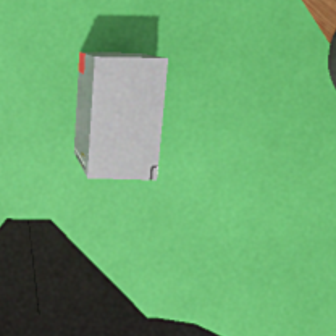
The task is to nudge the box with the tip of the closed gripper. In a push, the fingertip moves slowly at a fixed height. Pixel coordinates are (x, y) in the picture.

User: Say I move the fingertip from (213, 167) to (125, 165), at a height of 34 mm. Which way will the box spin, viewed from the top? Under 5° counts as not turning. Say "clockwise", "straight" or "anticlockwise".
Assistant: clockwise
